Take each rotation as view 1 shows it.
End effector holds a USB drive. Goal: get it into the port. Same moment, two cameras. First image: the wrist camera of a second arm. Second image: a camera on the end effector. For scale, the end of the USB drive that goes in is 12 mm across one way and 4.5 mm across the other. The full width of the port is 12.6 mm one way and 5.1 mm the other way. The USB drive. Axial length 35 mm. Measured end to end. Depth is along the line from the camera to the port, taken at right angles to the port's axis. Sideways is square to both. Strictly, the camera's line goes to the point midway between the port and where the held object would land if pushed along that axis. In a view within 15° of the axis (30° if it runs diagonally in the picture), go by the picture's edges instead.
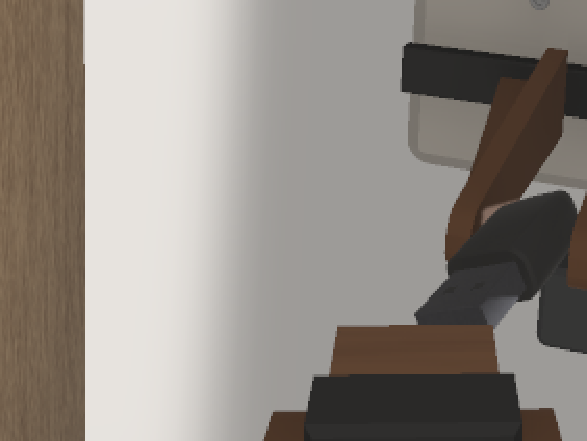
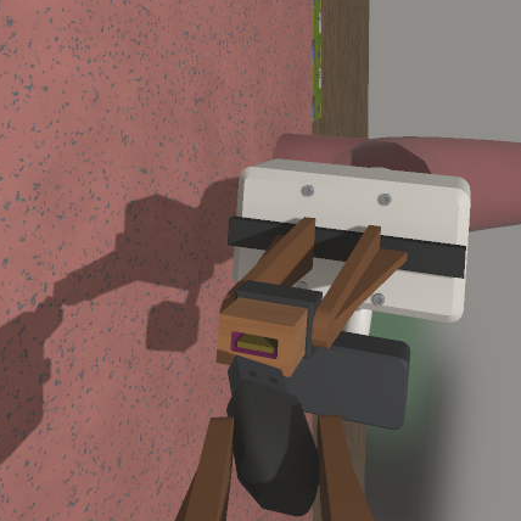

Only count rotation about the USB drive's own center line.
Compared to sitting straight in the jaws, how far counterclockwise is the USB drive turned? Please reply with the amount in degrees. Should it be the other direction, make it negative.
27
